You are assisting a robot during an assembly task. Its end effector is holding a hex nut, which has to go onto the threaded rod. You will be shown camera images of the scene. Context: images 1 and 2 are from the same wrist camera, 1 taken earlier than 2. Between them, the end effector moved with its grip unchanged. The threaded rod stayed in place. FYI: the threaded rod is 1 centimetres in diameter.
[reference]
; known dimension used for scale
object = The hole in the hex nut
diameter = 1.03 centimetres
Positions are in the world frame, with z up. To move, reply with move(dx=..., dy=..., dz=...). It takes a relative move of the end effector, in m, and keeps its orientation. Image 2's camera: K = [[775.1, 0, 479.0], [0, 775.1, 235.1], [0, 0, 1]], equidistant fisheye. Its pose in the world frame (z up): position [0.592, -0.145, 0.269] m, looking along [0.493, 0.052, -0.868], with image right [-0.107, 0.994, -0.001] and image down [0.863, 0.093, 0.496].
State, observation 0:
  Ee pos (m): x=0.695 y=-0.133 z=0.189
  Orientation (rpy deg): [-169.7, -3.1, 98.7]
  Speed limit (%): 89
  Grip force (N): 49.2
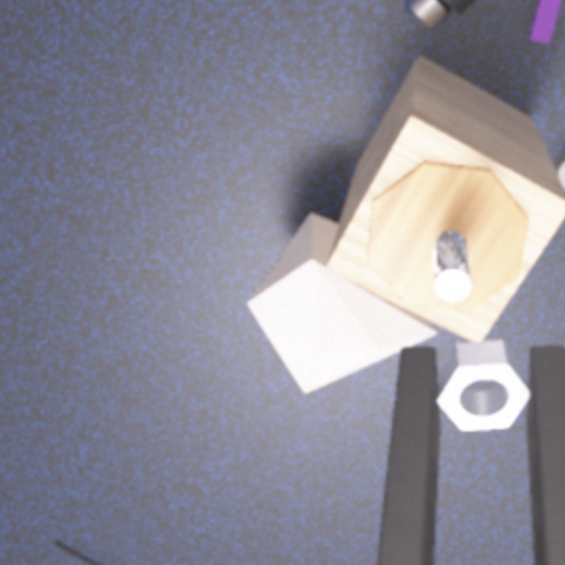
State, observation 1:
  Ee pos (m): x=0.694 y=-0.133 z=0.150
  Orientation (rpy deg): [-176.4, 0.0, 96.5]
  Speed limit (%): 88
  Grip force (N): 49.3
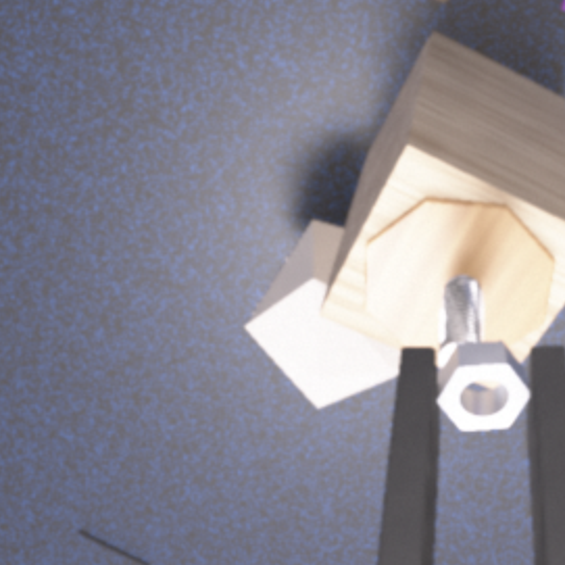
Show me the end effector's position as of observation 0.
x=0.695 y=-0.133 z=0.189
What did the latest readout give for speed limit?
88%
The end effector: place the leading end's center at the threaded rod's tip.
move(dx=0.005, dy=-0.004, dz=-0.010)
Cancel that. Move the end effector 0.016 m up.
move(dx=0.000, dy=0.000, dz=0.016)
